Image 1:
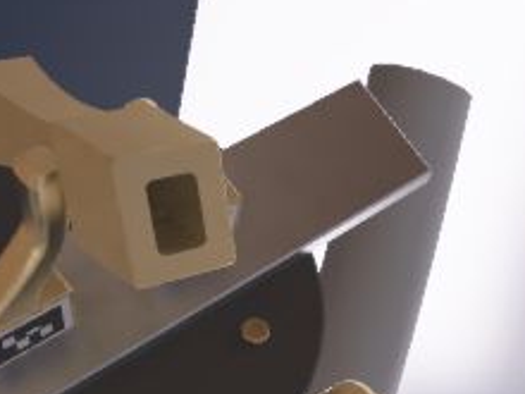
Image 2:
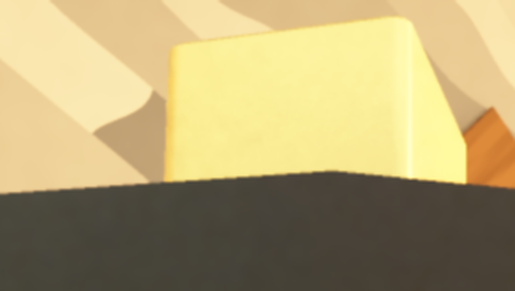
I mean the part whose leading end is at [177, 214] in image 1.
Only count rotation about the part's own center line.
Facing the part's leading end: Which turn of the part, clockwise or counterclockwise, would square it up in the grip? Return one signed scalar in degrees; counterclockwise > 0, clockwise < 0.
16

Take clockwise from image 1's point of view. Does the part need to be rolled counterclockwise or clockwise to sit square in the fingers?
Counterclockwise

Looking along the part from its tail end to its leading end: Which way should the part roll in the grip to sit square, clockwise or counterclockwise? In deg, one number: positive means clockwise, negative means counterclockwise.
16

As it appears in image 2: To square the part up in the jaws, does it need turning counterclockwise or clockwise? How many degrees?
Clockwise, 16°
